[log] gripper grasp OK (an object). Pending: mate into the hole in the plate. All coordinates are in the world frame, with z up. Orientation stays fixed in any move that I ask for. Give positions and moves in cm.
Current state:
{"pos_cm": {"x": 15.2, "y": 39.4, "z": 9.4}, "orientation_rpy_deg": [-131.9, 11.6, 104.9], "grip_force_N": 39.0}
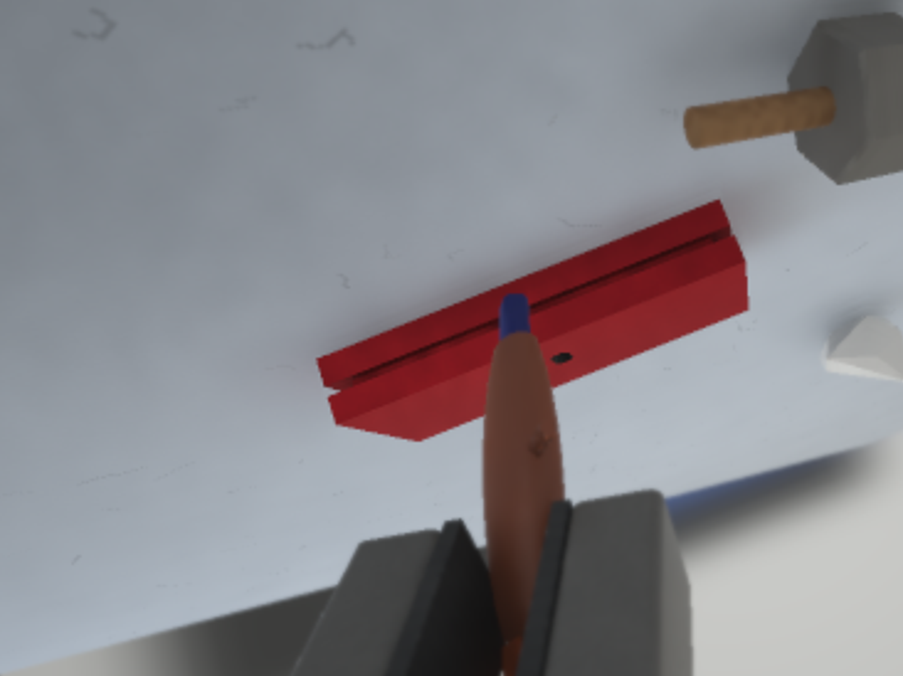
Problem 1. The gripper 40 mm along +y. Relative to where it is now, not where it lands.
{"x": 0.0, "y": 4.0, "z": 0.0}
